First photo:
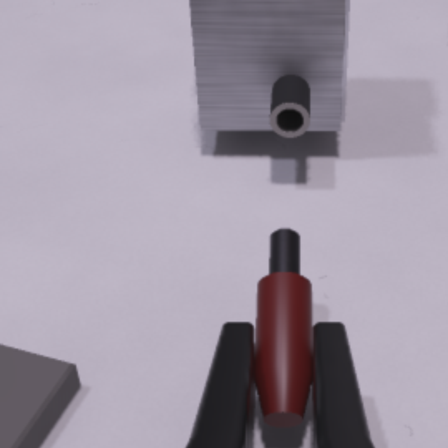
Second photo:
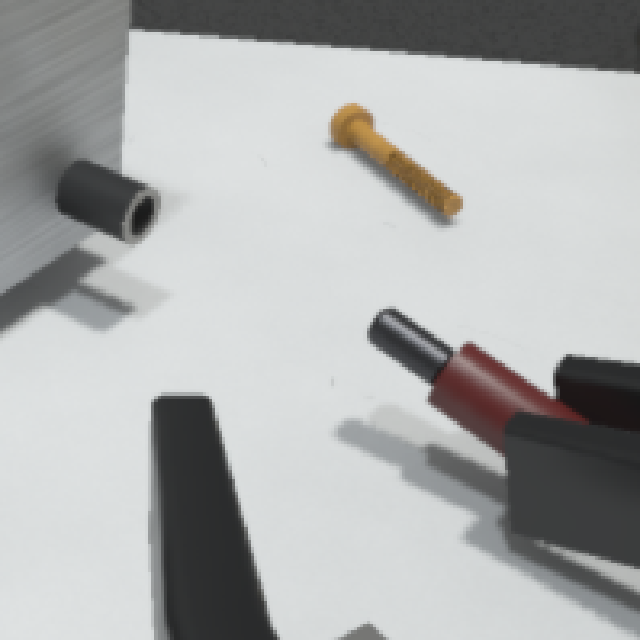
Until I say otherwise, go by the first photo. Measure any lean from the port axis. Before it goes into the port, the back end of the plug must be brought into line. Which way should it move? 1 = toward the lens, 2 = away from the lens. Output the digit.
1

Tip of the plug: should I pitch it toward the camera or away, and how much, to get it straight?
Away, 15°
